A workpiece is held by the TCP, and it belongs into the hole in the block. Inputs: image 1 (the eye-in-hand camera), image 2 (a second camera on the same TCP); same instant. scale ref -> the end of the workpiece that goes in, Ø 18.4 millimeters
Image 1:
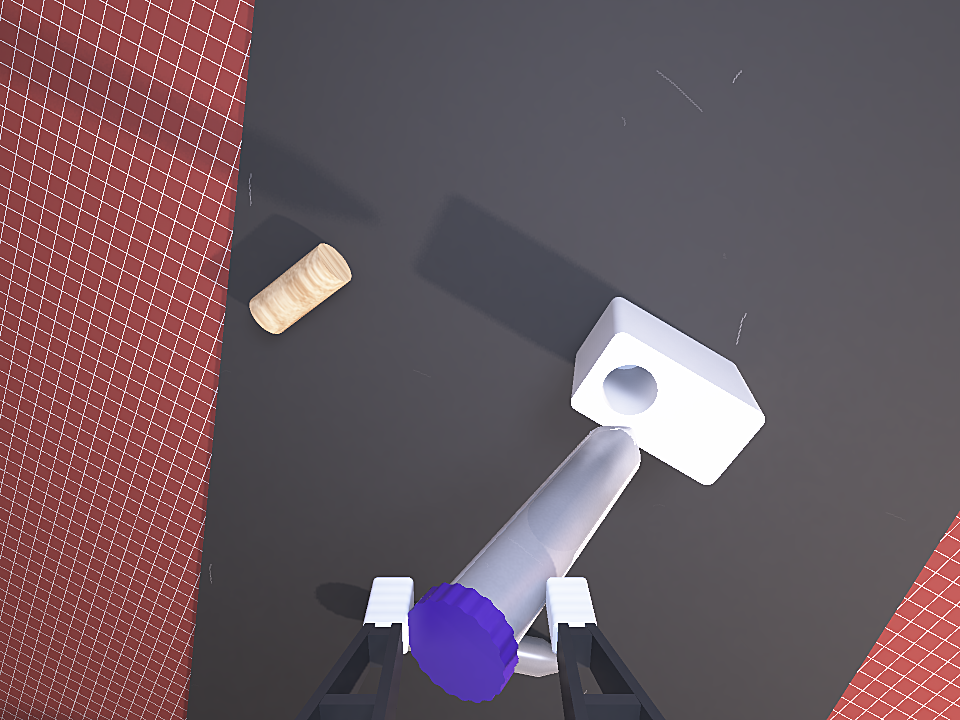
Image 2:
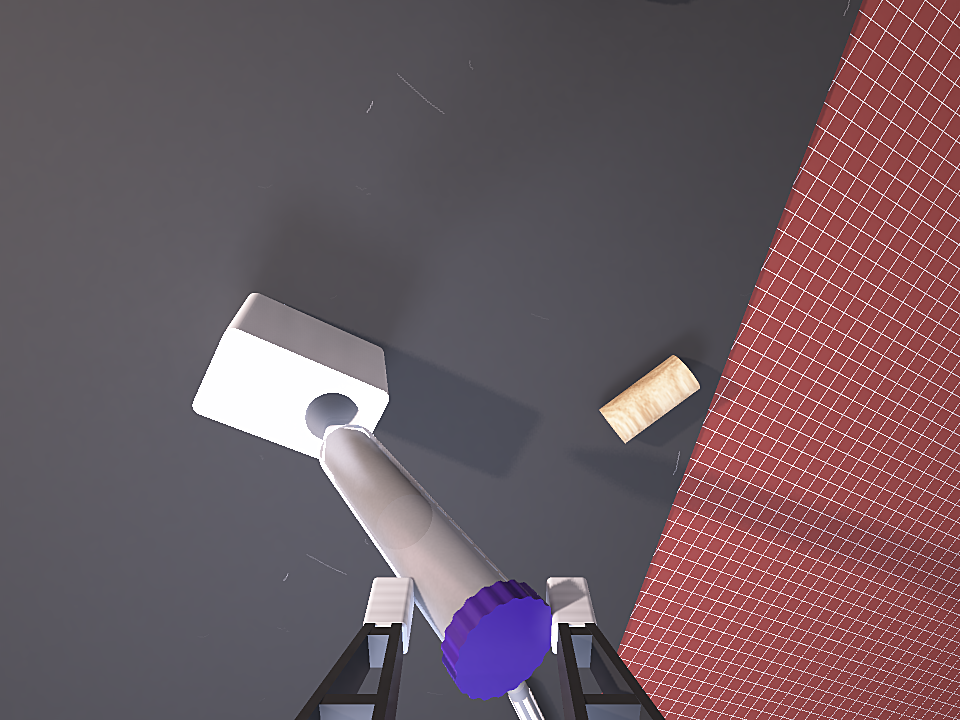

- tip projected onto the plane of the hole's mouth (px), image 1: [625, 404]
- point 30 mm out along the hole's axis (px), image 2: [329, 456]
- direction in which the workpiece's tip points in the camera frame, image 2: [-0.50, -0.29, 0.81]
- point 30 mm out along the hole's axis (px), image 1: [633, 425]
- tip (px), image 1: [628, 432]
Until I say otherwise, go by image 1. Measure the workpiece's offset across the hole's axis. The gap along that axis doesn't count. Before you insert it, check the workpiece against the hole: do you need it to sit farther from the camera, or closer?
Closer
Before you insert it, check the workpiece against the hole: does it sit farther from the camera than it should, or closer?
Farther
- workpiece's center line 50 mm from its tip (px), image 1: [570, 504]
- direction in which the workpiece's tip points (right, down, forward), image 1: [0.50, -0.30, 0.81]
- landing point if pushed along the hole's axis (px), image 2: [334, 403]
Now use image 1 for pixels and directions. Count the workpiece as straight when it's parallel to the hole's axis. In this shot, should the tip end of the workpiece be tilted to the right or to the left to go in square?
It should be tilted to the left.
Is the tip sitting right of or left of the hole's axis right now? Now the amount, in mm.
left, 1.9 mm
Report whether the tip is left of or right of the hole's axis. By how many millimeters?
left, 1.9 mm
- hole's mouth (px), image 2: [332, 417]
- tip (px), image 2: [331, 431]
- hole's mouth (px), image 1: [629, 390]
